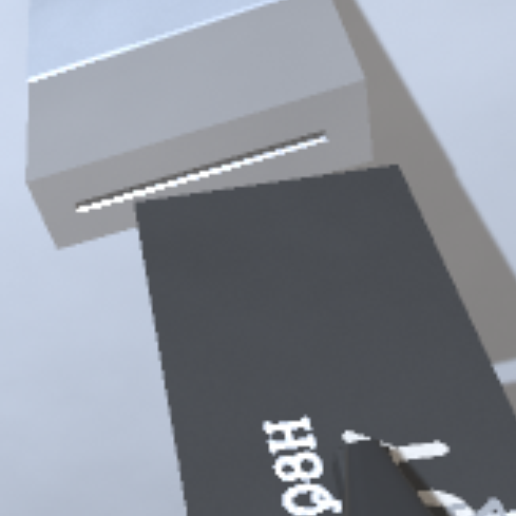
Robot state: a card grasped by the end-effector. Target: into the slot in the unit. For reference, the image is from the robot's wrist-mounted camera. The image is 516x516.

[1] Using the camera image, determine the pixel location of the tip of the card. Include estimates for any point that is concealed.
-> [265, 184]
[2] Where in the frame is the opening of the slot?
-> [197, 172]
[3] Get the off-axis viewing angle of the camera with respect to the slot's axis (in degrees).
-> 35°
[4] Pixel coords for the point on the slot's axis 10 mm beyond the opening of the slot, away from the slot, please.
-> [202, 201]
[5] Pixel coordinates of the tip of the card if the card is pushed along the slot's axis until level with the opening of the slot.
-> [257, 152]
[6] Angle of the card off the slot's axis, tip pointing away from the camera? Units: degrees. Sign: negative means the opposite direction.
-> -3
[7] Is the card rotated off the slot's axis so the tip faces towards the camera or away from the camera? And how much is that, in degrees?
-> towards, 3°
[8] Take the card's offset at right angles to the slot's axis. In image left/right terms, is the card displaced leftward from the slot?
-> No
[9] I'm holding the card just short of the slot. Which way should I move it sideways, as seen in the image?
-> Left.
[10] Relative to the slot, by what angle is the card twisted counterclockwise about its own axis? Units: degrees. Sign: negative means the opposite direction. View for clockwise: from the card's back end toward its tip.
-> -12
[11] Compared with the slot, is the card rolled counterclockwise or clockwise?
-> clockwise
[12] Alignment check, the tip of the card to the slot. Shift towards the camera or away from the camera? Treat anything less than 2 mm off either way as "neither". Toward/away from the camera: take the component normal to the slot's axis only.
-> neither
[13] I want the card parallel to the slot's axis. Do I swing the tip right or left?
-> right
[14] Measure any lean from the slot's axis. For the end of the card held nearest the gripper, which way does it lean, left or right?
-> right
